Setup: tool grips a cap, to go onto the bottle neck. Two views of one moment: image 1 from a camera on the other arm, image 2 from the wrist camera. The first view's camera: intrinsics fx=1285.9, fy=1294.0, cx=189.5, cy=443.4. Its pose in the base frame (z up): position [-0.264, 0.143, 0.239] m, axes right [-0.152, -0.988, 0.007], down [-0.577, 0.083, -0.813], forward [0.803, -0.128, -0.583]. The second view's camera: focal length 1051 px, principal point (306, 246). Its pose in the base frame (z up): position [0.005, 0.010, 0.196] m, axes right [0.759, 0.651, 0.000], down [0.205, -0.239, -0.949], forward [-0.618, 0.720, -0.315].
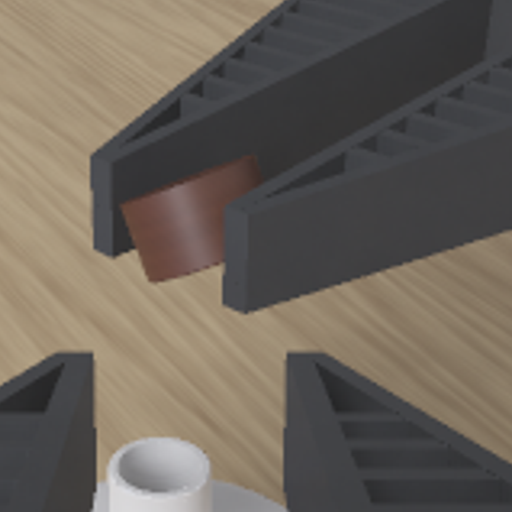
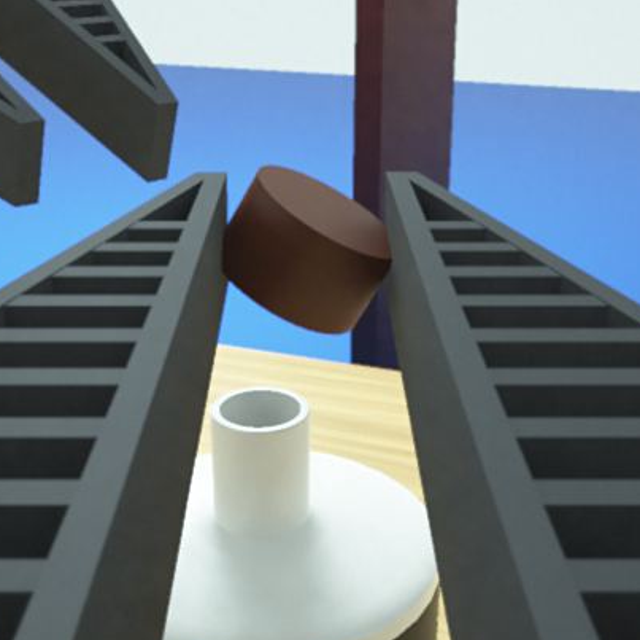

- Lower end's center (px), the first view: (214, 258)
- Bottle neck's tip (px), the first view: (159, 466)
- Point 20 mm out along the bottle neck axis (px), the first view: (159, 358)
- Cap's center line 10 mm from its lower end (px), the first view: (193, 197)
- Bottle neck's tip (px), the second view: (260, 408)
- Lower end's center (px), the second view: (284, 286)
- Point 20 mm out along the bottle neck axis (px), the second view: (258, 293)
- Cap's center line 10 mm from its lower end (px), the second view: (319, 227)
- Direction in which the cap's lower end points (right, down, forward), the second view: [-0.49, 0.81, 0.31]
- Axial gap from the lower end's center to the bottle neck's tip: 28.0 mm
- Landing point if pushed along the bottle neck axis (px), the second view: (285, 465)
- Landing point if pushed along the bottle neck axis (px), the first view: (211, 407)

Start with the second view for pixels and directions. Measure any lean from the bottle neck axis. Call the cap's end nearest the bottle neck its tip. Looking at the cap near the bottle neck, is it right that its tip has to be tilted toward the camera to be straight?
Yes

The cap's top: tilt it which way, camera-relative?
Away from the camera.

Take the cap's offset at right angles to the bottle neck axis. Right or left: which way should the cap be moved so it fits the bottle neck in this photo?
left

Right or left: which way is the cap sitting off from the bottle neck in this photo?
right

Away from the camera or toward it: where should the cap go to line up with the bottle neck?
Away from it

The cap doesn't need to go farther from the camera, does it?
Yes, it does.

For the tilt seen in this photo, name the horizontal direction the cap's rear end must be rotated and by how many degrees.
Left, 29°

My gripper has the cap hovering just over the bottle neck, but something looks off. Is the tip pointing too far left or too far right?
Too far left.

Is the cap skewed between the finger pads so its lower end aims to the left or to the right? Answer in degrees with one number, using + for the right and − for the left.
-29
